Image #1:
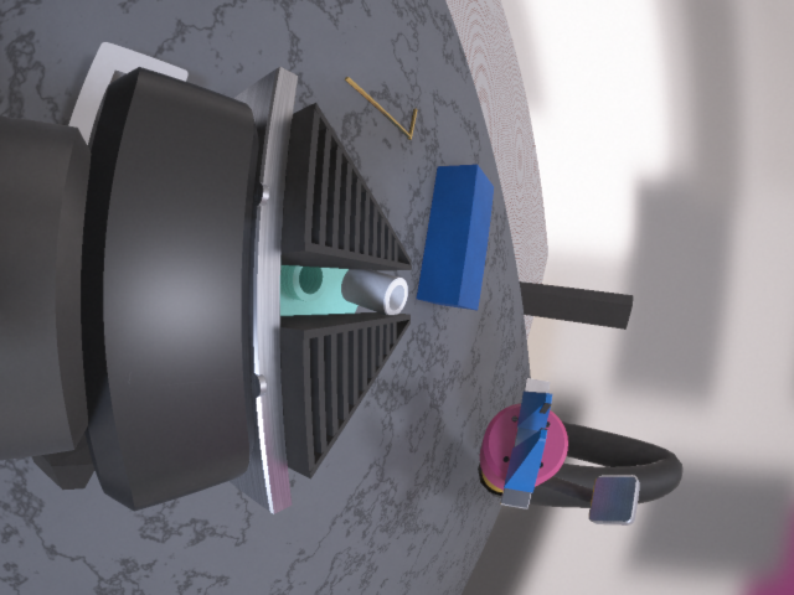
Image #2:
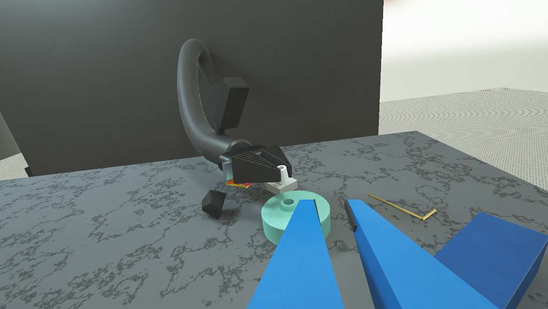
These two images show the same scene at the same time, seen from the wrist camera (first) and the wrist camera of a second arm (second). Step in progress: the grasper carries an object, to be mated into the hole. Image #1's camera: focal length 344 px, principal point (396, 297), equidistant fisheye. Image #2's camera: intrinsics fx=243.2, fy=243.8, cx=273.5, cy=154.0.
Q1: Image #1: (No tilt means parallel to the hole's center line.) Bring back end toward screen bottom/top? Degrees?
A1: Toward screen top, 8°
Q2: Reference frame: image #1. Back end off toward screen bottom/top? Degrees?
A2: Toward screen bottom, 8°
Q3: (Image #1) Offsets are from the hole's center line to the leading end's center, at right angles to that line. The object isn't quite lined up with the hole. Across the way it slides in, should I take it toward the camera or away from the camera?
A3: away
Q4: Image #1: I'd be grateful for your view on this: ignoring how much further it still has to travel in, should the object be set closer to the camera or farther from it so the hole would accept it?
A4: farther
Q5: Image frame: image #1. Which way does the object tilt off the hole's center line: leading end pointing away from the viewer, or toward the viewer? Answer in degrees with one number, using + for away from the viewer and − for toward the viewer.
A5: -1
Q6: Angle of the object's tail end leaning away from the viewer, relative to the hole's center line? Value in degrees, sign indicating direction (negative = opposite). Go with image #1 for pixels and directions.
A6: 1
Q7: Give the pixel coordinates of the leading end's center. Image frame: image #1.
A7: (353, 284)
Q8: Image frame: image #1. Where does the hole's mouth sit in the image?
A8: (311, 278)
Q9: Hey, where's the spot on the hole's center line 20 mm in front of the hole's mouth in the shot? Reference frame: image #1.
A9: (349, 282)
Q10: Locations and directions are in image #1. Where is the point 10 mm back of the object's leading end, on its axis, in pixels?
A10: (377, 291)
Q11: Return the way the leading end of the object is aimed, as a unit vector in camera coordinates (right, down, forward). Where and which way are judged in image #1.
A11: [-0.81, -0.26, 0.52]
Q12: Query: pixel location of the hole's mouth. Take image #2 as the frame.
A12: (288, 201)
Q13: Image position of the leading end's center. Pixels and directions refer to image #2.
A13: (283, 180)
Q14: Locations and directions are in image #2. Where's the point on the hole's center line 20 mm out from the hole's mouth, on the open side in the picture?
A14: (287, 186)
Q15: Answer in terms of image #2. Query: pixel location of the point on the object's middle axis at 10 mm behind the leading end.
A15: (282, 173)
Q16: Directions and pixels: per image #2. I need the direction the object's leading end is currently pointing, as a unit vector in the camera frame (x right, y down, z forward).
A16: [0.22, 0.87, 0.44]
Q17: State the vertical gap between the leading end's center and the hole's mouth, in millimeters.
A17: 25.7
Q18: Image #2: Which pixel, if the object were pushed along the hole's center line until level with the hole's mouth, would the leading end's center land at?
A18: (286, 200)
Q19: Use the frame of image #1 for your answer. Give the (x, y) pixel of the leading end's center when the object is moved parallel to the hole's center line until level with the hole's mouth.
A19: (302, 277)
